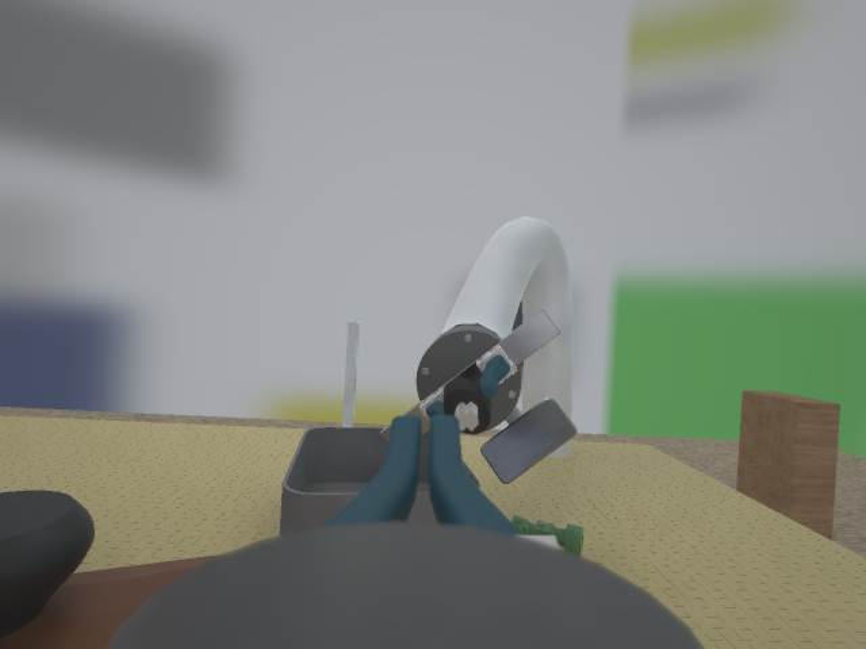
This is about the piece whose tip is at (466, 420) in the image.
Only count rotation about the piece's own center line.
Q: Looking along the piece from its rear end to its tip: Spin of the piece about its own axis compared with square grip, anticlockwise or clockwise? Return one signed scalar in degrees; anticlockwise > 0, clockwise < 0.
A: -9.5
